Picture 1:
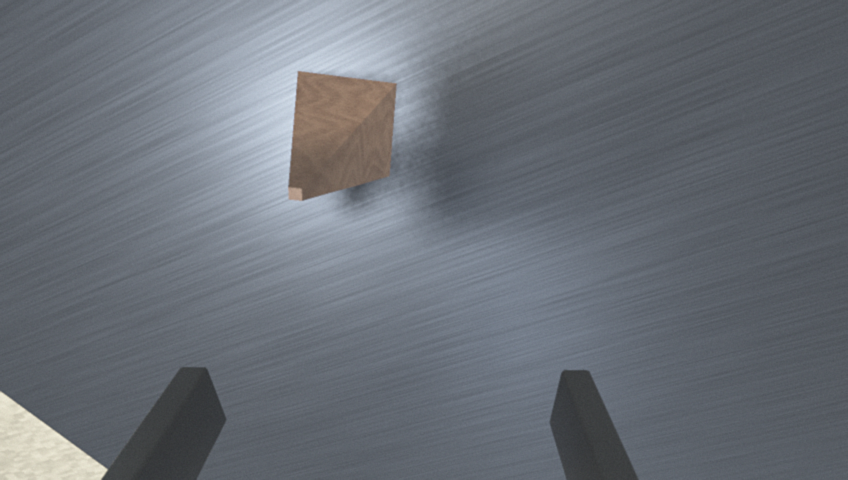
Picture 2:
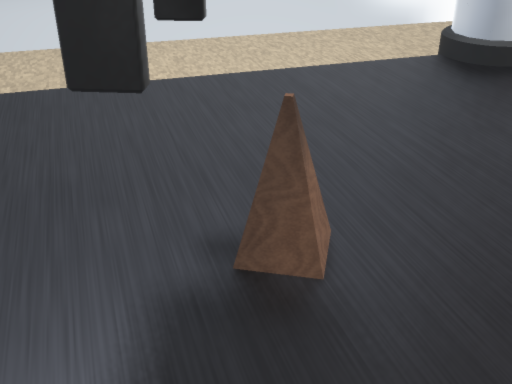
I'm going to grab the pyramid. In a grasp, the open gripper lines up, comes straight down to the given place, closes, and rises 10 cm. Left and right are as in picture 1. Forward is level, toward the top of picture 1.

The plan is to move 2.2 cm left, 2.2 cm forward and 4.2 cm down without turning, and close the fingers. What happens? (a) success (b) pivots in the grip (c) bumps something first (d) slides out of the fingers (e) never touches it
e

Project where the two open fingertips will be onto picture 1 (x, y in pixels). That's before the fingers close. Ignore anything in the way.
(194, 231) and (455, 232)

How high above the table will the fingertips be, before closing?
4.6 cm

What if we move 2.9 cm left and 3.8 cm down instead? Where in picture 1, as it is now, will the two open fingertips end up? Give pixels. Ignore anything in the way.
(186, 295) and (432, 296)
